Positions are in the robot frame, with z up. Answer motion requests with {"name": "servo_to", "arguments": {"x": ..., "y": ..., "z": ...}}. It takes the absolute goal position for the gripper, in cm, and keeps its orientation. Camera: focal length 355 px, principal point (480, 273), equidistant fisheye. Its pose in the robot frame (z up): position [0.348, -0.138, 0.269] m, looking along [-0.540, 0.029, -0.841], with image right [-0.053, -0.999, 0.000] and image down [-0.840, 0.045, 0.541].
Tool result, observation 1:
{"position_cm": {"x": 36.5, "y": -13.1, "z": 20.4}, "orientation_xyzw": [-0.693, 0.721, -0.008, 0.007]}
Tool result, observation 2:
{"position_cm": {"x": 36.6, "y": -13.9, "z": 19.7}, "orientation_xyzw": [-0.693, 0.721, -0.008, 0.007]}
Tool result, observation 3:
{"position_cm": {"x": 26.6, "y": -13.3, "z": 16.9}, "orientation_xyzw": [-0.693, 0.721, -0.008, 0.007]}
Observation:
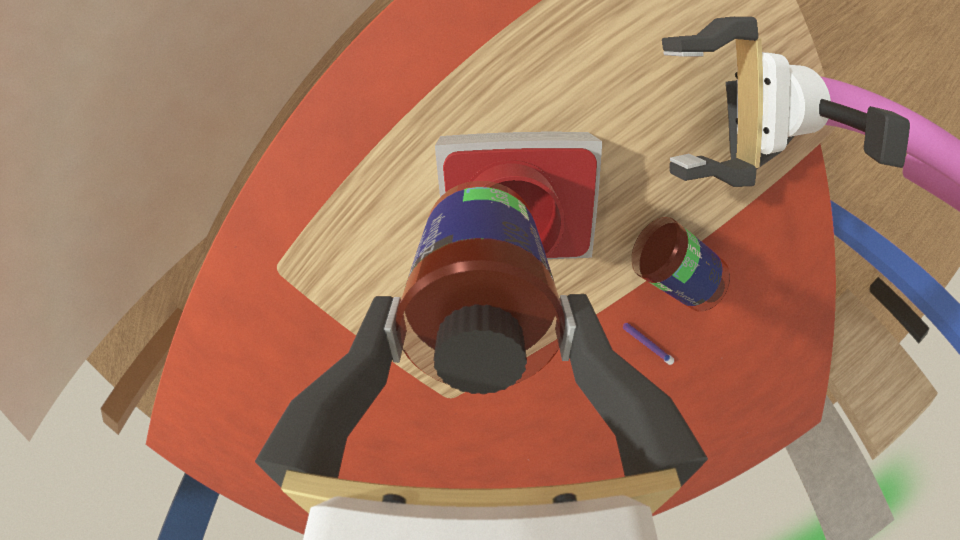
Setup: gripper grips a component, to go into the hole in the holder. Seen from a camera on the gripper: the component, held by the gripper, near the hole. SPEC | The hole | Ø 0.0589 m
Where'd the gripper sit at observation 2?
{"x": 36.6, "y": -13.9, "z": 19.7}

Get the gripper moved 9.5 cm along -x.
{"name": "servo_to", "arguments": {"x": 17.1, "y": -13.3, "z": 16.9}}

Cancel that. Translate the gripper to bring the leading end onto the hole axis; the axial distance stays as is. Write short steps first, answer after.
Now at {"x": 26.6, "y": -13.3, "z": 16.9}
Move by {"x": -1.1, "y": -2.0, "z": 0.0}
x: 26.6 - 1.1 = 25.5
y: -13.3 - 2.0 = -15.3
z: 16.9 + 0.0 = 16.9
Final answer: {"name": "servo_to", "arguments": {"x": 25.5, "y": -15.3, "z": 16.9}}
